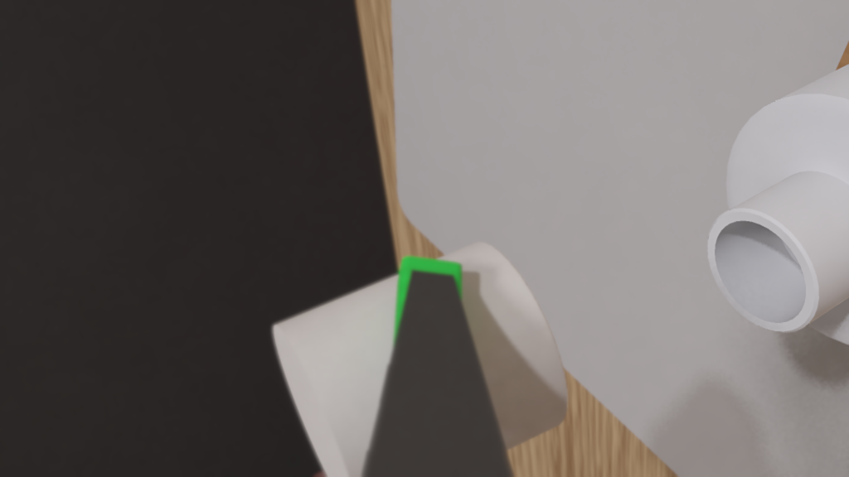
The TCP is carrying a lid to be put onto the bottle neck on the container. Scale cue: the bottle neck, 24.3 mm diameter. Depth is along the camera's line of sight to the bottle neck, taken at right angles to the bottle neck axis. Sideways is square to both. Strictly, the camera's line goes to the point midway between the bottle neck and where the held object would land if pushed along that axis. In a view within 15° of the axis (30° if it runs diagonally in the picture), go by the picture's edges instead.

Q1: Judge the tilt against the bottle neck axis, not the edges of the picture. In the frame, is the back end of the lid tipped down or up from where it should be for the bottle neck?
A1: up
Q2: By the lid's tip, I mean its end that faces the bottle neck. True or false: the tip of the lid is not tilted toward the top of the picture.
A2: True
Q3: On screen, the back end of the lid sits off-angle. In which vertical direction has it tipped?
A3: Up
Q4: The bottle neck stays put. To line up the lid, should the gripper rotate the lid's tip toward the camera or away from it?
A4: Rotate the tip 8.0° away from the camera.
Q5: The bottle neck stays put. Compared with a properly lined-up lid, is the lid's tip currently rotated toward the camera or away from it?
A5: The tip is rotated 8.0° toward the camera.
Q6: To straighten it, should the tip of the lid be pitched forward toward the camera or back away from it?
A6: The tip should be pitched back away from the camera.
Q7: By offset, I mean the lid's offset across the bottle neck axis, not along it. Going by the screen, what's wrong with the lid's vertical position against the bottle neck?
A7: It's high
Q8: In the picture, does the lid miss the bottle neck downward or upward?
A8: It misses upward in the picture.
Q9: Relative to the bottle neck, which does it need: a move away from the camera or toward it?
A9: away
